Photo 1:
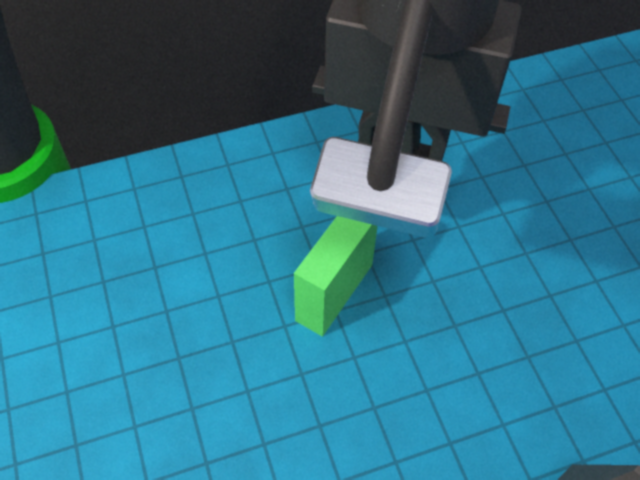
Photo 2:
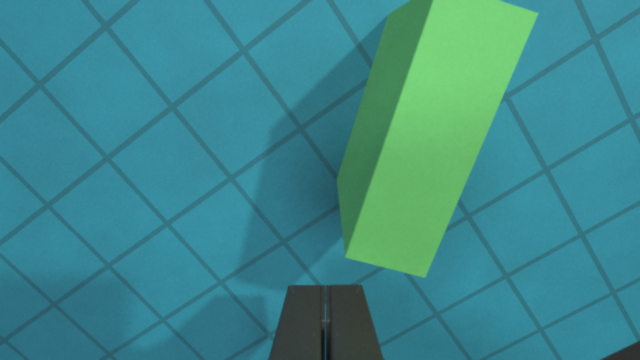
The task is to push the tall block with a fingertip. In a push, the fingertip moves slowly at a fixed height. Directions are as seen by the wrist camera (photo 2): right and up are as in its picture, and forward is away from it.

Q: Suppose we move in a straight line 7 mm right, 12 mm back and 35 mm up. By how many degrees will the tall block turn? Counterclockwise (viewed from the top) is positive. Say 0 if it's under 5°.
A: -7

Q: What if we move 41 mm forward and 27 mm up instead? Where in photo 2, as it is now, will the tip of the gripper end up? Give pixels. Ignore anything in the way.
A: [324, 217]

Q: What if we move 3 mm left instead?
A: [316, 317]

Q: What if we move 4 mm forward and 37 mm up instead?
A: [325, 195]

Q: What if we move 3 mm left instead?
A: [317, 317]
